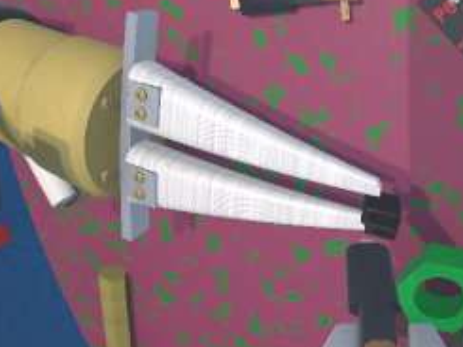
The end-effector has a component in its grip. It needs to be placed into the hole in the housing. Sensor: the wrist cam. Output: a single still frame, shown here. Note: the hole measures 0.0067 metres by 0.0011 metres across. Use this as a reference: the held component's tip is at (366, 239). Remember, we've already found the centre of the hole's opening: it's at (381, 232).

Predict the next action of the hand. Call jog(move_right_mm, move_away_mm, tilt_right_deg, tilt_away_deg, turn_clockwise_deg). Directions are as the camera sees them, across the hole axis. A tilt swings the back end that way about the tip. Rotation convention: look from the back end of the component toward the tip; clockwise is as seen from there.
jog(4.8, 3.2, -5, -1, 13)
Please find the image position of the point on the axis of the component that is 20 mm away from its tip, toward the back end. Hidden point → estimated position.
(370, 277)
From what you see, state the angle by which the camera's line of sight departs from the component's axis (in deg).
35
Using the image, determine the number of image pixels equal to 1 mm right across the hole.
2.9
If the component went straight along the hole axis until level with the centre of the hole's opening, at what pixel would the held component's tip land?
(367, 224)
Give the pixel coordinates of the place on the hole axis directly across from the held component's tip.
(381, 248)
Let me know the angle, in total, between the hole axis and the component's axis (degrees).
5
